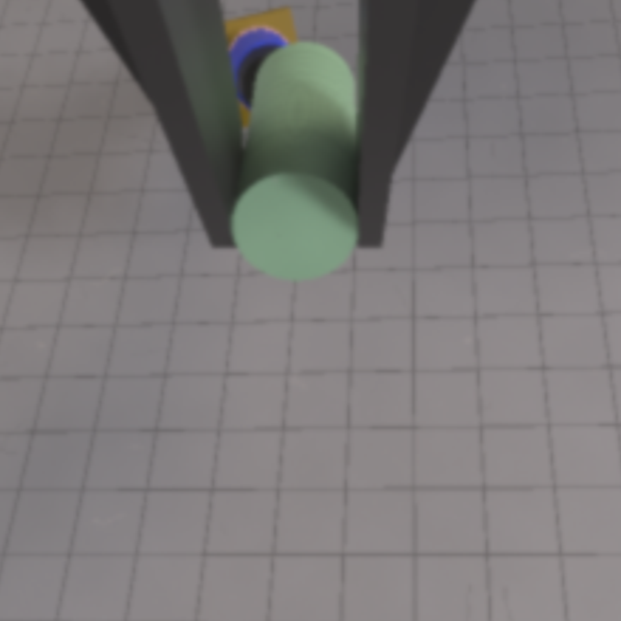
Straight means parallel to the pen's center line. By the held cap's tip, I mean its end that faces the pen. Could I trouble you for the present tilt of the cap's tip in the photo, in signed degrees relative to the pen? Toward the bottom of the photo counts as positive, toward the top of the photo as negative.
-16°
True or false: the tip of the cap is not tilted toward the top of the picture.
False
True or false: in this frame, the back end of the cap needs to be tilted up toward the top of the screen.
True
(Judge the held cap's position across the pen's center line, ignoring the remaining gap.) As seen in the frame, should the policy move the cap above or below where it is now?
Below
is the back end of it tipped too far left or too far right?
left
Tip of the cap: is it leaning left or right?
Right.
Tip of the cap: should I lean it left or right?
Left.
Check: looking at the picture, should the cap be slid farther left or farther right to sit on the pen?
Farther left
